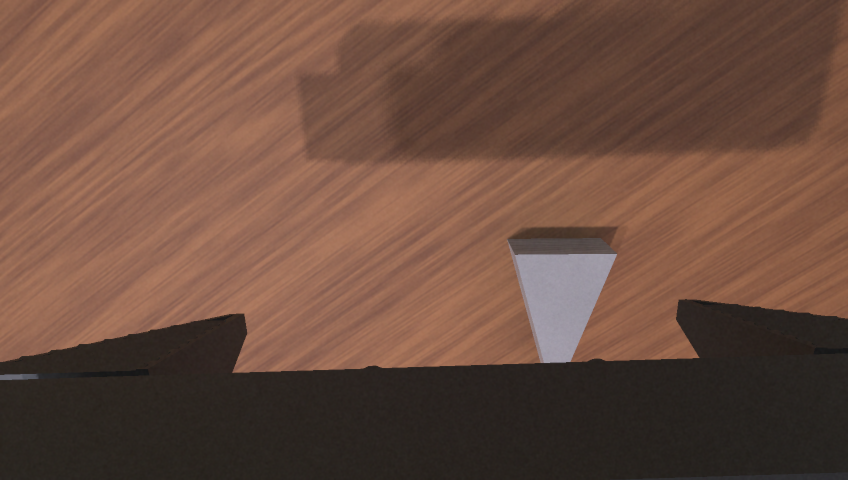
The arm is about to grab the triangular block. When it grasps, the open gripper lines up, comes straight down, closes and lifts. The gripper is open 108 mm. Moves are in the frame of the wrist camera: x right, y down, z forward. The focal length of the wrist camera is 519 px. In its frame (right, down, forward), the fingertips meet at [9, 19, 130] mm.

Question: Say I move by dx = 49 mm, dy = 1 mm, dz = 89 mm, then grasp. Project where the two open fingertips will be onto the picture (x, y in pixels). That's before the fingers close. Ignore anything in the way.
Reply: [434, 292] and [689, 283]

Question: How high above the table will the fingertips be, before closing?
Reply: 11 mm

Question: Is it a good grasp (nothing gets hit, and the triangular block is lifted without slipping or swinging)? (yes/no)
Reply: yes

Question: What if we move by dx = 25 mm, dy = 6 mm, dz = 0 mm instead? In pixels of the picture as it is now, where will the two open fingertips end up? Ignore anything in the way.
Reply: [347, 346] and [778, 333]

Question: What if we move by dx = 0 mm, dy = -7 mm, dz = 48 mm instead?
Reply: [293, 279] and [609, 269]
